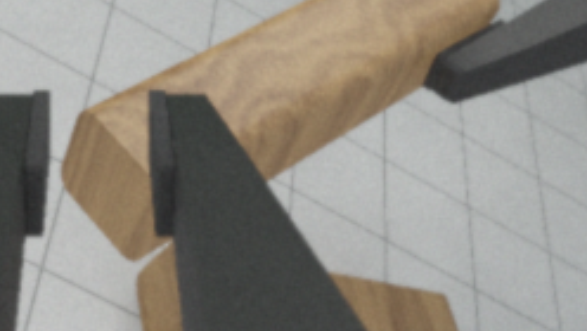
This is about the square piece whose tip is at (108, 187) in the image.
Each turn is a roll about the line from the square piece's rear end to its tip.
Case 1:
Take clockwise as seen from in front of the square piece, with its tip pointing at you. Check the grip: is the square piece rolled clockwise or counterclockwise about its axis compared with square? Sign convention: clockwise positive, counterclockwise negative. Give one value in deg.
+7.9
